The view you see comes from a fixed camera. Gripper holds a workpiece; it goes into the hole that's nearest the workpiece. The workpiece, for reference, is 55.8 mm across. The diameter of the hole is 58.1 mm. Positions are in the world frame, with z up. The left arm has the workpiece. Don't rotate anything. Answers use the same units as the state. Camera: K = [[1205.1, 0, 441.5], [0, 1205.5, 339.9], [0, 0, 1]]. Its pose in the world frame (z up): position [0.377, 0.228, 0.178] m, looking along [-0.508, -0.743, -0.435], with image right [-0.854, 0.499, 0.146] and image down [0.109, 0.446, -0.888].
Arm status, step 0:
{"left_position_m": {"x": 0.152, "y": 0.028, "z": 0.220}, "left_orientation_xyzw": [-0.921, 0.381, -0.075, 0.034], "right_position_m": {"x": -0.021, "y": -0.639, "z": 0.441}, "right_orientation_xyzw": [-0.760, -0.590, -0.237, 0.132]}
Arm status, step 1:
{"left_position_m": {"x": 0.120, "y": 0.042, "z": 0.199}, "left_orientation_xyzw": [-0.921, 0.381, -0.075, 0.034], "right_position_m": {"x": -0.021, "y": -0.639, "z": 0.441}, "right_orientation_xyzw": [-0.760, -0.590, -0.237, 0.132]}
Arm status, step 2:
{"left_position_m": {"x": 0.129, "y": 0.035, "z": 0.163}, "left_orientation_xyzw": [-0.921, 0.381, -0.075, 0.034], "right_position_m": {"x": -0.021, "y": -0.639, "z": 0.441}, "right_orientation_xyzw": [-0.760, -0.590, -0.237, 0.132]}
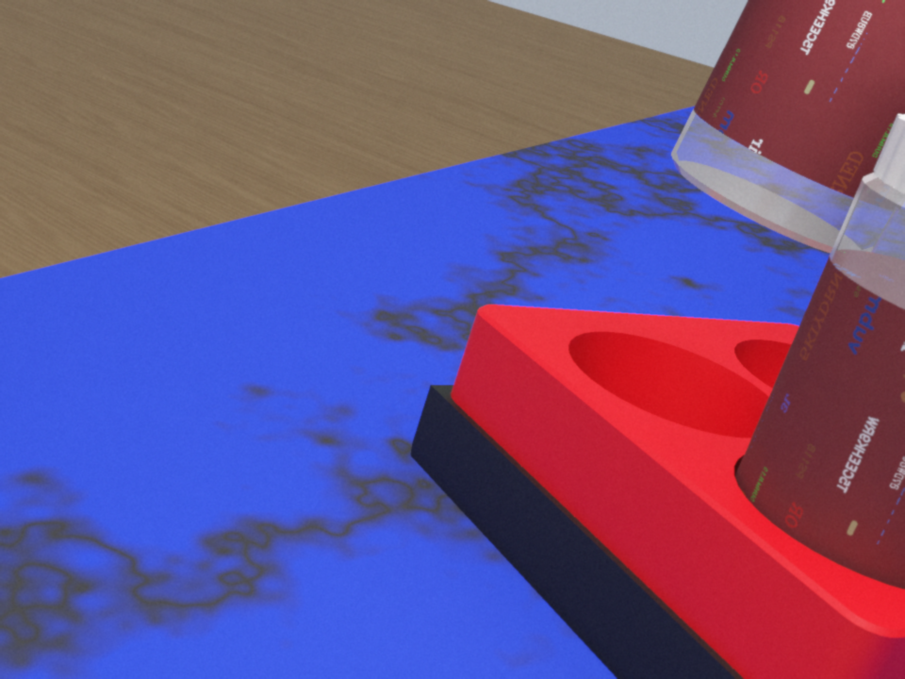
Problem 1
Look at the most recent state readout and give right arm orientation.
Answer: [-0.760, -0.590, -0.237, 0.132]
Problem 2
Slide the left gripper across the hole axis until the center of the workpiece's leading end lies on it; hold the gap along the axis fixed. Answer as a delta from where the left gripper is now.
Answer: {"x": 0.013, "y": 0.004, "z": 0.002}
